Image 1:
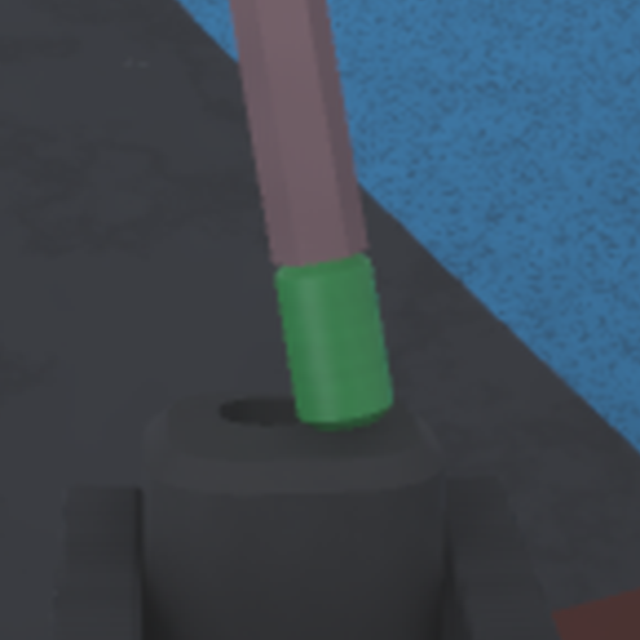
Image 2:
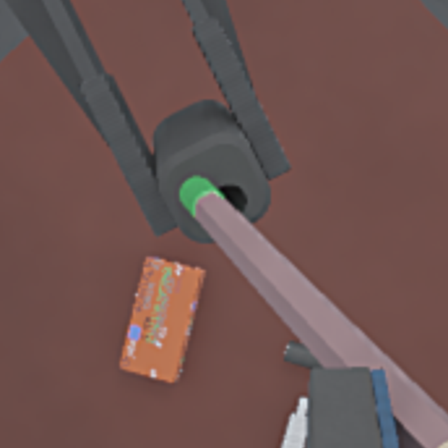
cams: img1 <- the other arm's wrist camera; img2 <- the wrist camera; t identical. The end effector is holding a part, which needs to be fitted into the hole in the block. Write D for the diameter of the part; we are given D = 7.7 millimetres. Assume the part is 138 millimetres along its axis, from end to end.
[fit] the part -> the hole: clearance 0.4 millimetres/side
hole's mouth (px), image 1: (267, 411)
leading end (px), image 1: (347, 420)
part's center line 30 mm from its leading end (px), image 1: (287, 58)
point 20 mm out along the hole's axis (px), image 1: (268, 179)
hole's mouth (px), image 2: (229, 201)
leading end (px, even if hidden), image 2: (195, 191)
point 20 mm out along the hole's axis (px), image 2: (239, 229)
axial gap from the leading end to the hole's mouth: 0.9 mm
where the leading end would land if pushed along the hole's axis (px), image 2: (194, 190)
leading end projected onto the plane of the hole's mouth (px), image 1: (347, 430)
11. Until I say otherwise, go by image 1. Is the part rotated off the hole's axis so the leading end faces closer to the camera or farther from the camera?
closer
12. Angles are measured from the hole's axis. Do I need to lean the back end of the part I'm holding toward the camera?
Yes.
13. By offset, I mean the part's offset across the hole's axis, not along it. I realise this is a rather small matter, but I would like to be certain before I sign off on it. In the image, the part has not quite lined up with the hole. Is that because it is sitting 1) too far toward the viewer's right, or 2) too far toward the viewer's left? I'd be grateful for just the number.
1
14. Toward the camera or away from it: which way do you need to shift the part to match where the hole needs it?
Away
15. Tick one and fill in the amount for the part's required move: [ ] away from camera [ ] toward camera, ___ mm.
Away from camera, 5.6 mm
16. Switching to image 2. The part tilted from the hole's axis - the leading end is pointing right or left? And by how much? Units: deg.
left, 10°
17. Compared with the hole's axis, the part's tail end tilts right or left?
right
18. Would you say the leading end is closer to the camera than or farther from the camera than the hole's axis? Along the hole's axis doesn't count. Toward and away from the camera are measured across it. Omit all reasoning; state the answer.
closer
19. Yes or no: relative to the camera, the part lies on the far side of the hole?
No
